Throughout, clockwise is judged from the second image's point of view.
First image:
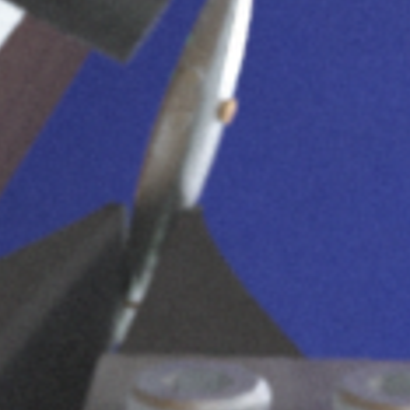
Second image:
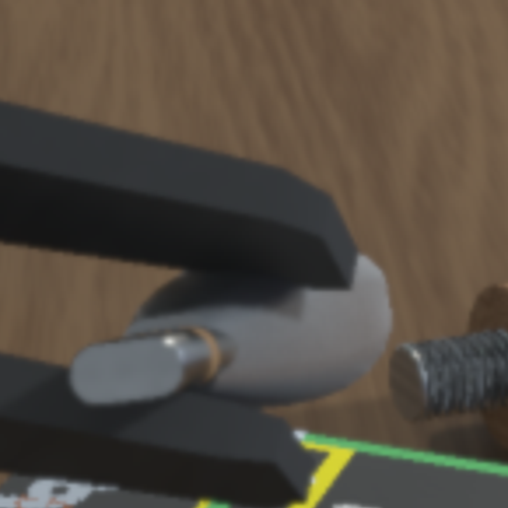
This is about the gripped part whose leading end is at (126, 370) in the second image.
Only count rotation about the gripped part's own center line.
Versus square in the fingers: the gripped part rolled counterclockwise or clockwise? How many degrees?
Counterclockwise, 17°
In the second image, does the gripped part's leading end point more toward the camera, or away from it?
Toward
